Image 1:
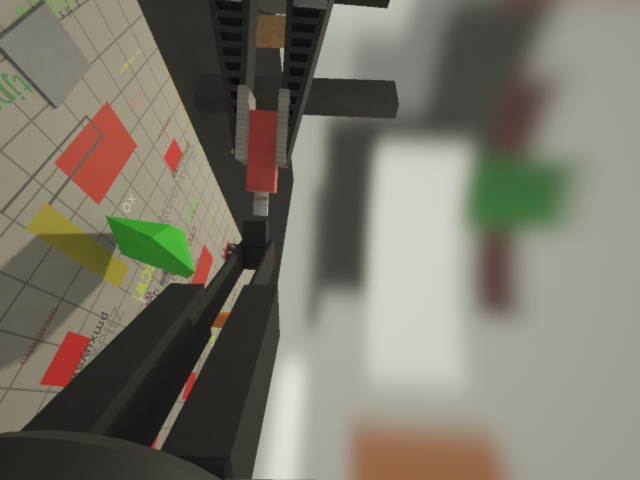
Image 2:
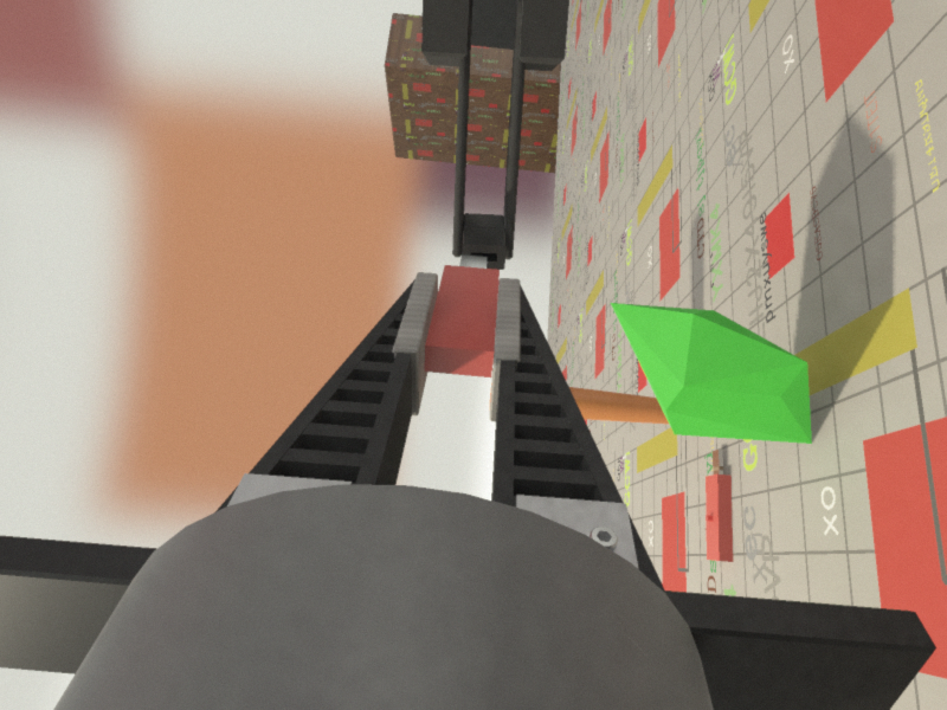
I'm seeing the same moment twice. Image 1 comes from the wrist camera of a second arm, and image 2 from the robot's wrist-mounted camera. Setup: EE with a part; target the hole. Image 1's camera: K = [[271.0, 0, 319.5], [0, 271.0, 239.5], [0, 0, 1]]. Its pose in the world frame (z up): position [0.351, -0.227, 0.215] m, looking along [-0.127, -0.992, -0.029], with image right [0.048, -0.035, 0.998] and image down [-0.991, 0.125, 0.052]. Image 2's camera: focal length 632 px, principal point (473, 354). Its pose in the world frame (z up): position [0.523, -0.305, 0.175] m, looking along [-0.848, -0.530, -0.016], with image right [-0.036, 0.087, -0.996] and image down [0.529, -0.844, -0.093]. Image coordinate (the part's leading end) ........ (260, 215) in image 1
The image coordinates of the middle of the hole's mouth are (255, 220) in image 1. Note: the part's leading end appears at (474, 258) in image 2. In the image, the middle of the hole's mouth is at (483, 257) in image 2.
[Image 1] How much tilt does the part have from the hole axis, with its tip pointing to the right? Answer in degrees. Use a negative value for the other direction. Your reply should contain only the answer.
-3
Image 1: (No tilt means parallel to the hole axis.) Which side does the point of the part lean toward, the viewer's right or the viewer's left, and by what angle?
The viewer's left, 3°
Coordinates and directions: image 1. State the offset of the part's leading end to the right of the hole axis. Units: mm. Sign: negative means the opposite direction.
3
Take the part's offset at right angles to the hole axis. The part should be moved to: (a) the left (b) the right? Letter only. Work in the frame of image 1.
a
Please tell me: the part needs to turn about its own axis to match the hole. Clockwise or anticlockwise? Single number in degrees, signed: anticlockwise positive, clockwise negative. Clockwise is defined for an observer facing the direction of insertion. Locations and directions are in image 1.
1
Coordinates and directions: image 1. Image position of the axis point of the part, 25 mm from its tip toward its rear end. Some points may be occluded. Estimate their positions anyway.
(262, 171)
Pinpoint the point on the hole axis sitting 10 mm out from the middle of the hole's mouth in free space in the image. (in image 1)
(255, 203)
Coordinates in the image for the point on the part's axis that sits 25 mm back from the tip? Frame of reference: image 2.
(468, 297)
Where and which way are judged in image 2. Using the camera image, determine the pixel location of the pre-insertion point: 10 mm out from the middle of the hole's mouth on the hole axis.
(483, 270)
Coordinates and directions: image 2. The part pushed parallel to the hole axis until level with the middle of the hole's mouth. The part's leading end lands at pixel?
(474, 255)
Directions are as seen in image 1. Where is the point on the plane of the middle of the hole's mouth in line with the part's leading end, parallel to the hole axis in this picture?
(260, 220)
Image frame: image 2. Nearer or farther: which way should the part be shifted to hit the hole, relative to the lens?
Farther
